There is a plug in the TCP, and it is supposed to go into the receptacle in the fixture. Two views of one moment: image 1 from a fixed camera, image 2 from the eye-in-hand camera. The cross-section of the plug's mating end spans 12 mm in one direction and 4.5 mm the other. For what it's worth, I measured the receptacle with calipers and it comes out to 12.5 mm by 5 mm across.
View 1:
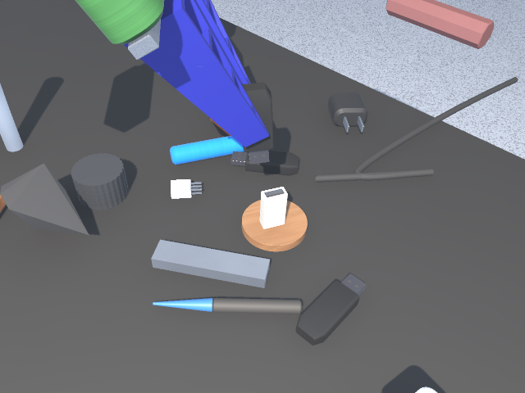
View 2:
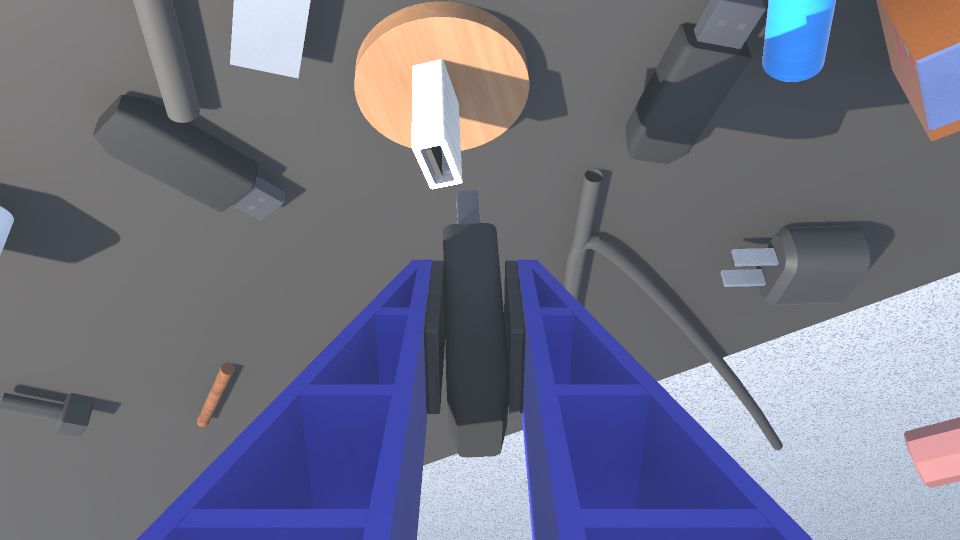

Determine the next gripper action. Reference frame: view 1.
Swing the plug's back end 5 degrees right, pivoting on its tip. Twist it 14 degrees counterclockwise, as seen from its back end. Shift the plug 11 mm right and 5 mm closer to the camera. Then slide it straight in.
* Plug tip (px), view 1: x=259, y=160
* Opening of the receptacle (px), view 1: x=274, y=193
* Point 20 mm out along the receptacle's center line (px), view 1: x=276, y=169
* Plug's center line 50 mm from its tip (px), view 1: x=254, y=91
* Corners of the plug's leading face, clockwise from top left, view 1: x=249, y=159, x=268, y=157, x=269, y=162, x=250, y=164
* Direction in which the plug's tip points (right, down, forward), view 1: [0.05, 0.71, 0.71]
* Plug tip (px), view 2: x=467, y=210
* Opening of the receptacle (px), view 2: x=437, y=165
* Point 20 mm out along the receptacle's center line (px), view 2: x=439, y=231
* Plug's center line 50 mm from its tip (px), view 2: x=478, y=424
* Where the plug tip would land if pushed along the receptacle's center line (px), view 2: x=463, y=134
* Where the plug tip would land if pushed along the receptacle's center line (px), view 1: x=258, y=187
